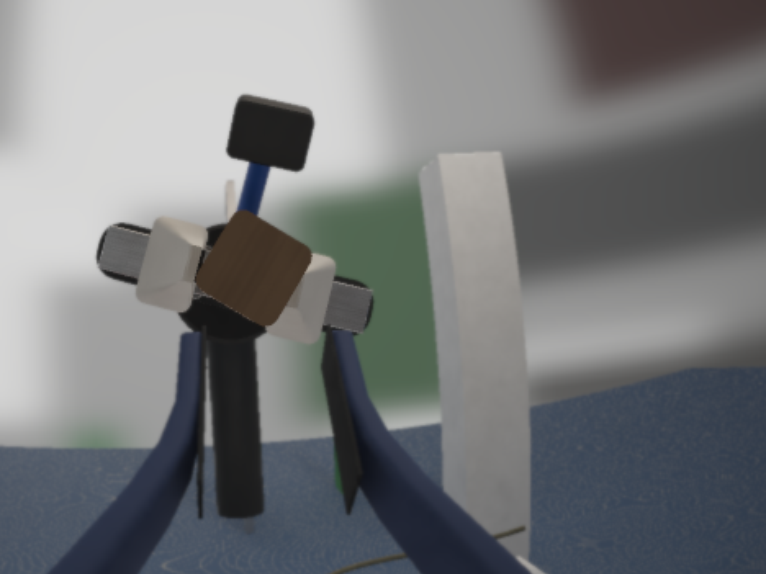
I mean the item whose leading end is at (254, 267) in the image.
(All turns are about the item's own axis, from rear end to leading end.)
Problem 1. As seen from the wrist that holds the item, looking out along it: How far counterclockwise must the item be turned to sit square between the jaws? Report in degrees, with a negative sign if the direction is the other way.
-17
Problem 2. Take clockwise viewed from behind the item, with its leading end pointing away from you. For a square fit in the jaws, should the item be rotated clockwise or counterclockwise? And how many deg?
17° clockwise
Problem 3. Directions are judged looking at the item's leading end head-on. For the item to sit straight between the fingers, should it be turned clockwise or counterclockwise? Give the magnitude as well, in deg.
17° counterclockwise
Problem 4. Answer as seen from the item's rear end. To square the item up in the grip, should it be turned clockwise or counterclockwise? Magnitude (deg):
17° clockwise
